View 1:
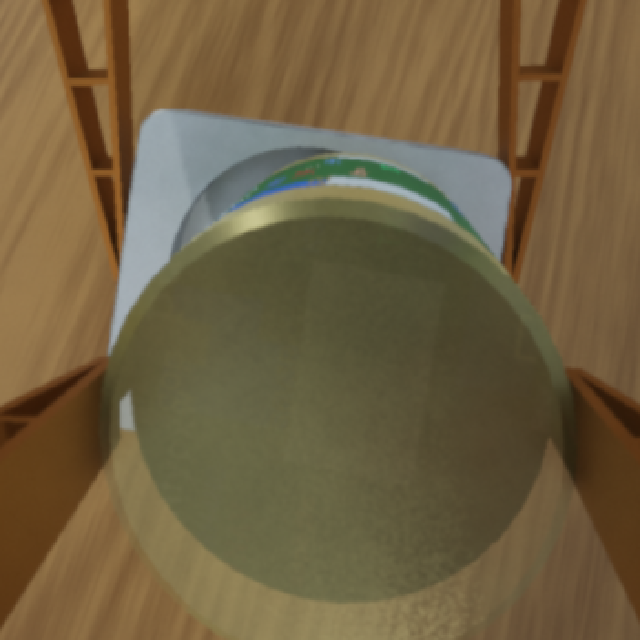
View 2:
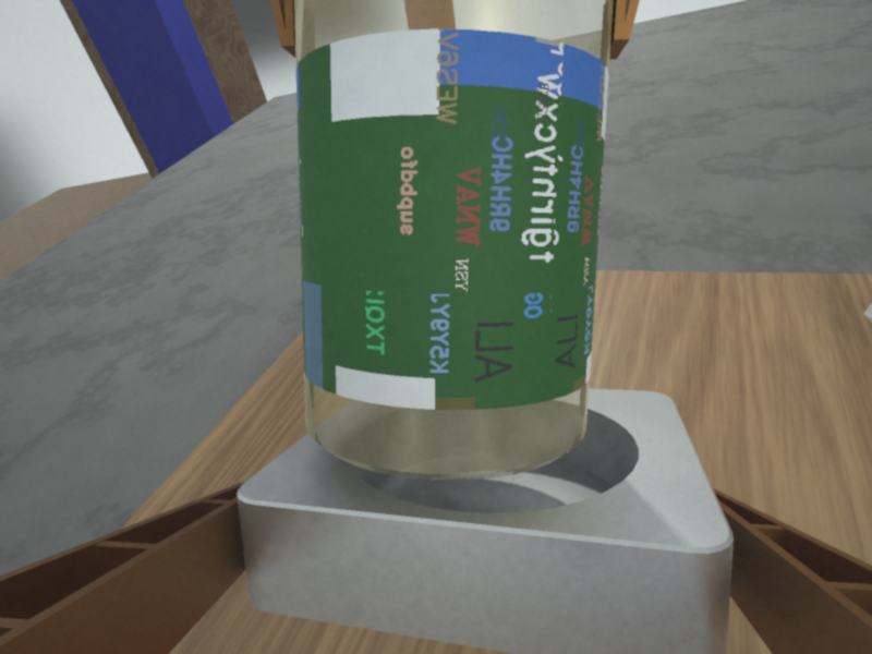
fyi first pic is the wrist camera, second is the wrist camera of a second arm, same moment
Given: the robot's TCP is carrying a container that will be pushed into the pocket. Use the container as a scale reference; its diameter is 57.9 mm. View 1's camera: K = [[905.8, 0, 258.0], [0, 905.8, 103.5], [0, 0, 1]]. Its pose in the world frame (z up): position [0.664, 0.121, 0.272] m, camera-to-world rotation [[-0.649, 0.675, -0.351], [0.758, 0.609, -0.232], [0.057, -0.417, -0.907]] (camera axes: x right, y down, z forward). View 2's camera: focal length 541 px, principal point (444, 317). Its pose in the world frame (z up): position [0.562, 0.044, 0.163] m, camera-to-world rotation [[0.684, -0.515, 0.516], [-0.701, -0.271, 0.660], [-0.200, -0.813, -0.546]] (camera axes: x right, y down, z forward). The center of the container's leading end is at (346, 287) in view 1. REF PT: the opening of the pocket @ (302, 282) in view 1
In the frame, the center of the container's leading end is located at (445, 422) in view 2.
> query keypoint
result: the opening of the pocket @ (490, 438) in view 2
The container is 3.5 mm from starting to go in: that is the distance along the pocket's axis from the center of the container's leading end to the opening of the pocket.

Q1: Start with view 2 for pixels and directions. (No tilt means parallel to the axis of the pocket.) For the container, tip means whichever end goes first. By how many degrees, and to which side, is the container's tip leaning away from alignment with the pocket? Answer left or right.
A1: 3 degrees, left

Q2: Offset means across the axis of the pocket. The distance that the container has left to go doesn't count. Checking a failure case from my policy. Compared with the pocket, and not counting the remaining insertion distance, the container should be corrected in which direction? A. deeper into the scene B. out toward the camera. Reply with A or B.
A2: B

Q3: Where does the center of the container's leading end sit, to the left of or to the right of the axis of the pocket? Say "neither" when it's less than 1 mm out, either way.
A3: left

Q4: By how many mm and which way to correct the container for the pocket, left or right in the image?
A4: 9.4 mm right
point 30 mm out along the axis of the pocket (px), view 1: (299, 313)
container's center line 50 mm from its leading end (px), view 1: (339, 355)
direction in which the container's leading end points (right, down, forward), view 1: [0.12, -0.01, 0.99]
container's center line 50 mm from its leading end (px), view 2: (450, 181)
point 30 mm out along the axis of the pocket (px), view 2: (486, 298)
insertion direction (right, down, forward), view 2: [0.04, 0.98, 0.17]
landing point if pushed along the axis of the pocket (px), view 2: (446, 437)
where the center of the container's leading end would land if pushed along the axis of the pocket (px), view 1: (346, 284)
